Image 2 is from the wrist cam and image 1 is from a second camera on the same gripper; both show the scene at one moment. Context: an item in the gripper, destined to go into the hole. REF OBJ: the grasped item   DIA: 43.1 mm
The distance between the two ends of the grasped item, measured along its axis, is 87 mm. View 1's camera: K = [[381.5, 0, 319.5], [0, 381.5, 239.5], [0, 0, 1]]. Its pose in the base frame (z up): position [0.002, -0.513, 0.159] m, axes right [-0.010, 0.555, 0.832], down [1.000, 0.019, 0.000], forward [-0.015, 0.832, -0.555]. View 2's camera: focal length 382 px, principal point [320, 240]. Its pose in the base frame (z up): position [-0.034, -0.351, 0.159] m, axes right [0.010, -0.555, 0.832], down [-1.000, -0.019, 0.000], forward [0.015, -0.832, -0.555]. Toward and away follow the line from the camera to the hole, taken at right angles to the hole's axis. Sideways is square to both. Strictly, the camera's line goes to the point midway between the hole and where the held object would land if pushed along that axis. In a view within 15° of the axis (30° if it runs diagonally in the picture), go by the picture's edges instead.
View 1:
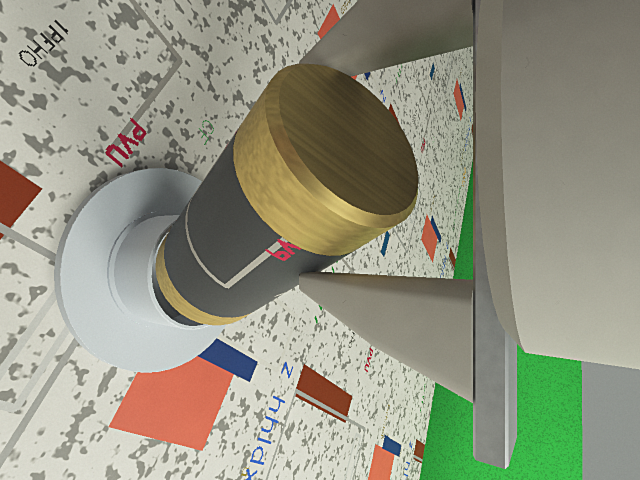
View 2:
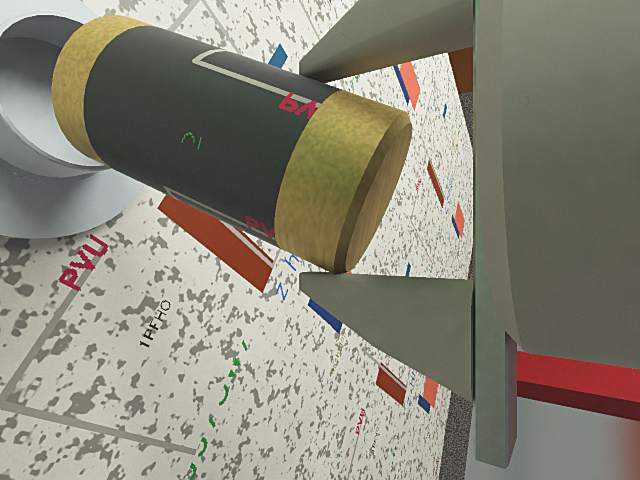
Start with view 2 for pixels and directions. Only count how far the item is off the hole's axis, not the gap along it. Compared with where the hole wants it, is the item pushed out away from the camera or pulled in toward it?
Pushed out
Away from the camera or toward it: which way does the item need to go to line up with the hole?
toward
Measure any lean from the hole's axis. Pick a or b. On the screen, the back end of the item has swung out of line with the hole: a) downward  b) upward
a
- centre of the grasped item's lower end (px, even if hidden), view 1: [213, 271]
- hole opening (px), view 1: [201, 271]
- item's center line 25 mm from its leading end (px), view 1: [239, 246]
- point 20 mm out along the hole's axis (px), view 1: [235, 273]
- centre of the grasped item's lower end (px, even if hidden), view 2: [117, 92]
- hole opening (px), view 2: [81, 94]
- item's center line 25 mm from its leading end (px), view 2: [182, 119]
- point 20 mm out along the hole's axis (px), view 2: [115, 79]
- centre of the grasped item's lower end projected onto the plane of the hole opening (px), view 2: [96, 101]
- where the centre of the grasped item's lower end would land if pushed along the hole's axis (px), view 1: [192, 269]
